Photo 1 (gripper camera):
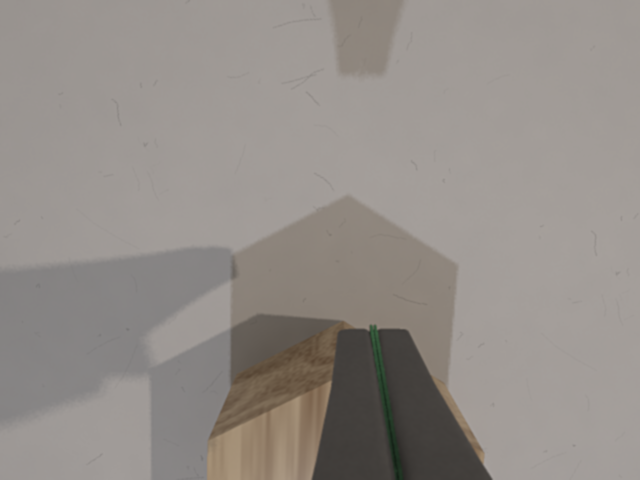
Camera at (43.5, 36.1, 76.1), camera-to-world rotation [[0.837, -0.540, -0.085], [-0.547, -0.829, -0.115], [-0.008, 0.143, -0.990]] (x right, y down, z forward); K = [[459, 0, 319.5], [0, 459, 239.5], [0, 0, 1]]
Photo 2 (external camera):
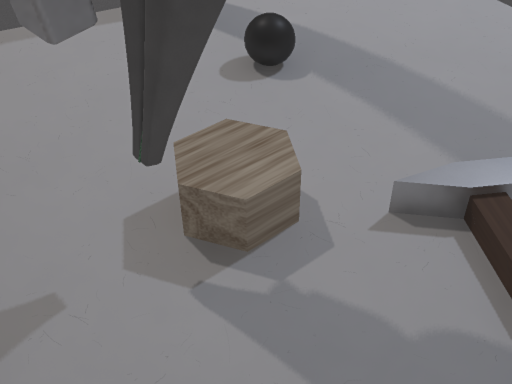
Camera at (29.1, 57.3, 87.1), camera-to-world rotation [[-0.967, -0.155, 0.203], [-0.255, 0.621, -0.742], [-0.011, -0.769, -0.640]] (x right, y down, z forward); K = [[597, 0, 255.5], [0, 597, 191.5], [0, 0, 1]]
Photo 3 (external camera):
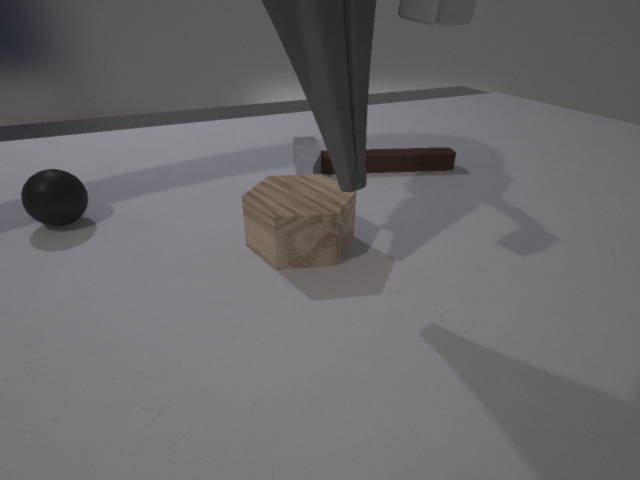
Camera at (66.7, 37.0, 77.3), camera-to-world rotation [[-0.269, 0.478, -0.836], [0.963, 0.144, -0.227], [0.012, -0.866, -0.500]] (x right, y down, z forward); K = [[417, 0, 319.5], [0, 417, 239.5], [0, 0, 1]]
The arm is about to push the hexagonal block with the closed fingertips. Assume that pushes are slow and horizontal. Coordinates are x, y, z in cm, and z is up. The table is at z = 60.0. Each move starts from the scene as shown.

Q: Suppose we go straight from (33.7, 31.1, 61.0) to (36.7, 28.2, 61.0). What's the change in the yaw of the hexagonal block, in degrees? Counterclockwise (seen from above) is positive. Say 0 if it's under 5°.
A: 18

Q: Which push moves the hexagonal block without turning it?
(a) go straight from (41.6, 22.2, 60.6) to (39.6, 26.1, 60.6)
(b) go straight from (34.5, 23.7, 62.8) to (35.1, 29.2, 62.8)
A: (a)

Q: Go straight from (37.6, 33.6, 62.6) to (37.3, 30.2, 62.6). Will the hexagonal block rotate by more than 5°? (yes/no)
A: yes

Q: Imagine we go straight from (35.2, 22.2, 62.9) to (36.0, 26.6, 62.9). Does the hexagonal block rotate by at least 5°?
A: Yes

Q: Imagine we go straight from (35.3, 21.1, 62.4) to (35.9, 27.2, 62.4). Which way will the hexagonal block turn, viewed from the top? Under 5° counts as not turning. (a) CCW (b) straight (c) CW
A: c
